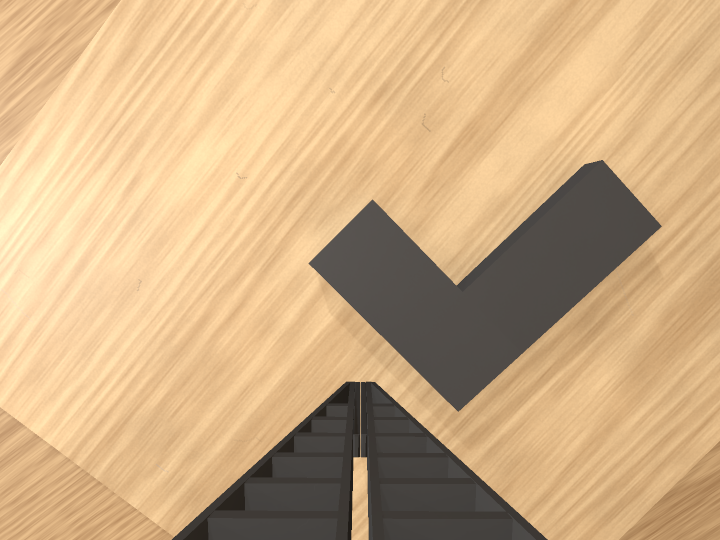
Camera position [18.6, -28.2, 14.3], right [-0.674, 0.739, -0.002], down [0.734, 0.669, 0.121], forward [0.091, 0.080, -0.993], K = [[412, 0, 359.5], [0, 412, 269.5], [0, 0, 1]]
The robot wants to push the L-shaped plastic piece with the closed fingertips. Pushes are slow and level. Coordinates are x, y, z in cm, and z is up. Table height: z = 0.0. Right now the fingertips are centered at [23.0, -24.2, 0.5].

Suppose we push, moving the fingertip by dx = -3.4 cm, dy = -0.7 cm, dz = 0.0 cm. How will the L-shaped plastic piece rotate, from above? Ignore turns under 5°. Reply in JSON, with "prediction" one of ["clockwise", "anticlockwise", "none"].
{"prediction": "clockwise"}
